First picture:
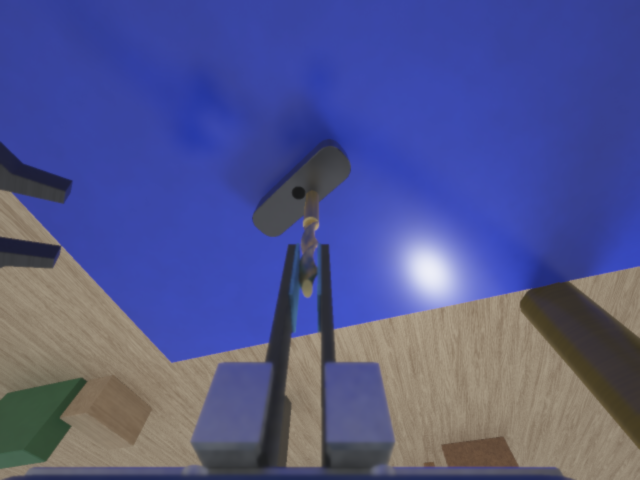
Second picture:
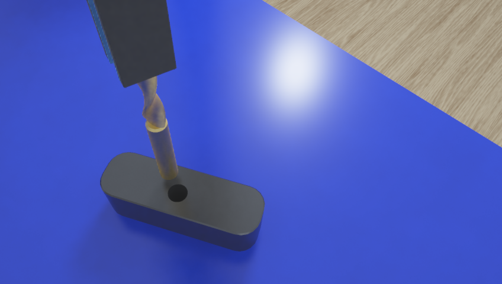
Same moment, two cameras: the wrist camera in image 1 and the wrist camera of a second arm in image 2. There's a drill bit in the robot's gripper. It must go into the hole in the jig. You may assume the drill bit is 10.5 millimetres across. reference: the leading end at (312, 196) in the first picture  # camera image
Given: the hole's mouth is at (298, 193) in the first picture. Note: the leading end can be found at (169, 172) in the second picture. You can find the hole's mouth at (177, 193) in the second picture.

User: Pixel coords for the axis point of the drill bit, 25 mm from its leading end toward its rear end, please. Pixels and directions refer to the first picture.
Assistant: (311, 209)

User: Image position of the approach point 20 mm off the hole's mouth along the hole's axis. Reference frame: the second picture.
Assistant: (173, 176)

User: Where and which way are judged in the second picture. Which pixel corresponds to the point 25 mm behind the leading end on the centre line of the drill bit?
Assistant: (163, 150)

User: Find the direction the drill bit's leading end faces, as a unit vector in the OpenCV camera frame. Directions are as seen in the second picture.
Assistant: [-0.05, 0.55, 0.84]

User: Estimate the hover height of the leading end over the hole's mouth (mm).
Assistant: 5.6

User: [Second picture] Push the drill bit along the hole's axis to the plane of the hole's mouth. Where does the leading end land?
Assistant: (170, 177)

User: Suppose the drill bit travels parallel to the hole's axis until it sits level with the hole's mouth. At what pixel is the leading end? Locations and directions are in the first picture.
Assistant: (312, 193)

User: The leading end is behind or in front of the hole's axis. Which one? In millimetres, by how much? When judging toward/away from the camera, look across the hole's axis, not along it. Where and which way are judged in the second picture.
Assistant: 11.3 mm behind

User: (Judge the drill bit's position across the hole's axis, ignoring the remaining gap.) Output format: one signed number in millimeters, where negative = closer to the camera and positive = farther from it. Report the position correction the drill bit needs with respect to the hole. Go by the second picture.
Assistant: -11.3

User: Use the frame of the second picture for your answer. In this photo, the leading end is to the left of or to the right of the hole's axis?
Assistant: Left

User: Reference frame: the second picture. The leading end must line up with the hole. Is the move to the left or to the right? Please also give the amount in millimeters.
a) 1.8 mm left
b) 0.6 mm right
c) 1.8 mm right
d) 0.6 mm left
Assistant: c
